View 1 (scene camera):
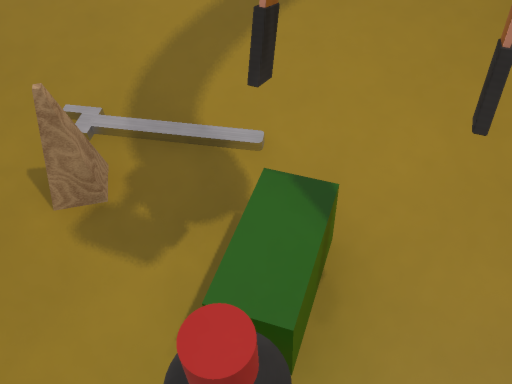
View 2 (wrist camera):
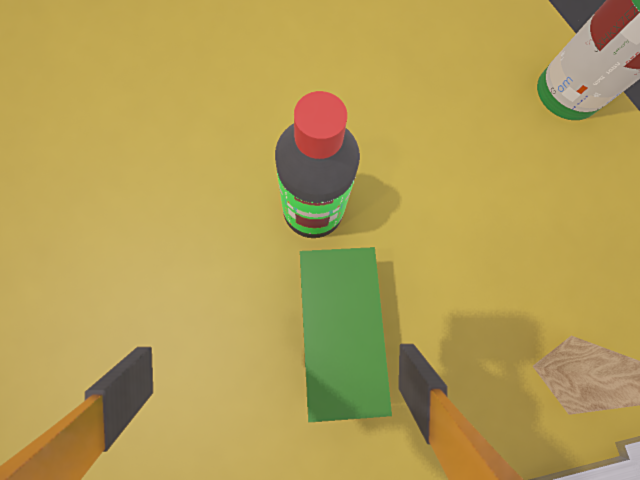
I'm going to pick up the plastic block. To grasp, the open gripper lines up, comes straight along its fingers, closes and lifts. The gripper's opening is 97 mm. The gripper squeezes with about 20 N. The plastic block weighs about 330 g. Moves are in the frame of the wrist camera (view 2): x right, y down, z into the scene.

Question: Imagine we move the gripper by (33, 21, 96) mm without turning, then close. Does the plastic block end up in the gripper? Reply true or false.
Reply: false

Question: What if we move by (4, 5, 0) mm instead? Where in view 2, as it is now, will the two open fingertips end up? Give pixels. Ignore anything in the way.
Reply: (164, 381) and (409, 377)

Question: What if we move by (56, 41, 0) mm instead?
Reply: (297, 474) and (539, 468)
